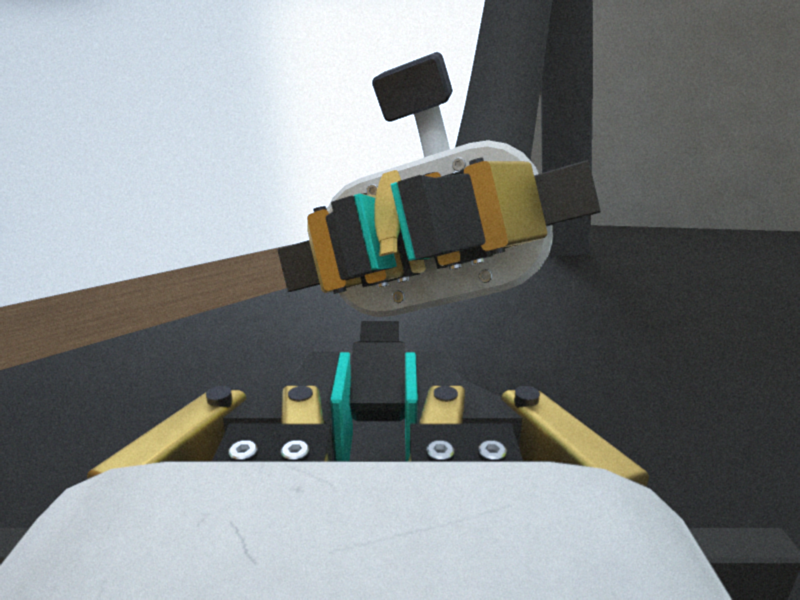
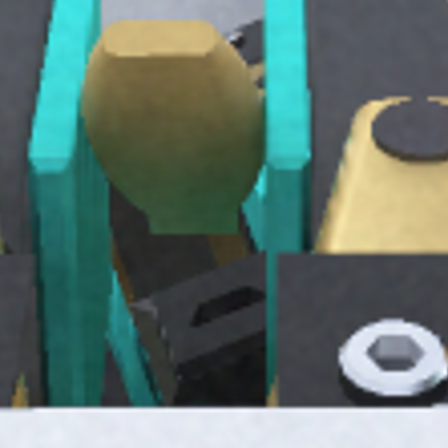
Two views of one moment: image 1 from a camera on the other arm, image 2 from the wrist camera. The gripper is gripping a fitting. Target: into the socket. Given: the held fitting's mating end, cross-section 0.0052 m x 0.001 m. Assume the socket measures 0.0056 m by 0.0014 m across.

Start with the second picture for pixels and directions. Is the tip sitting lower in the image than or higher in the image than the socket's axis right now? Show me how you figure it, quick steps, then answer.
Tip at [195, 226], socket at [226, 304]
Gap along the axis ≈ 24.7 mm
Pushed straight in, it lands at [207, 315]
Its miss has a component of 11.6 px down in the image
Scale that way ≈ 14.57 px/mm
Offset = 11.6 / 14.57 = 0.8 mm
So: Lower
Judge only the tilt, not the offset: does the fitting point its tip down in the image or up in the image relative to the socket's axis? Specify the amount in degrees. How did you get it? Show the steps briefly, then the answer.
Tip at [195, 226]
30 mm back along its center line: [162, 57]
If it were straight, that would be at [174, 65]
The difference has a component of 8.4 px up in the image
At about 20.44 px/mm, that's 8.4 / 20.44 = 0.4 mm
Its rear end leans asin(0.4 / 30) = 1° that way, so its tip points down in the image
So: Down, 1°
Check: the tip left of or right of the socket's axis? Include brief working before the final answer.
Tip at [195, 226], socket at [226, 304]
Gap along the axis ≈ 24.7 mm
Pushed straight in, it lands at [207, 315]
Its miss has a component of 18.5 px left
Scale that way ≈ 14.45 px/mm
Offset = 18.5 / 14.45 = 1.3 mm
So: Left
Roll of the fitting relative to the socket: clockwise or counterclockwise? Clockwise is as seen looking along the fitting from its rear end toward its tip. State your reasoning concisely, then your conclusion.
Across its tip, its midline runs from [152, 226] to [238, 225]
Matched to the socket, that would run from [155, 242] to [235, 210]
So it's rolled about 22° clockwise
So: Clockwise
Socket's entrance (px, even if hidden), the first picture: [380, 326]
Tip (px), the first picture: [387, 253]
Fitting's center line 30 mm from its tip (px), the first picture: [389, 179]
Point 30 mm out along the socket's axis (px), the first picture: [382, 238]
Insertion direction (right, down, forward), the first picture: [0.00, 0.80, -0.60]
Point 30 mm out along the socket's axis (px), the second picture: [215, 188]
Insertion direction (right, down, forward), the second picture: [0.01, 0.44, 0.90]
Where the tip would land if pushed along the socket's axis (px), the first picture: [386, 327]
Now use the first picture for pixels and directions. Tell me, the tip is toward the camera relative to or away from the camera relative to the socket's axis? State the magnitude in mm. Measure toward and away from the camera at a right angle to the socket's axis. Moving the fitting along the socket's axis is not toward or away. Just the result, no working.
Away, 0.2 mm
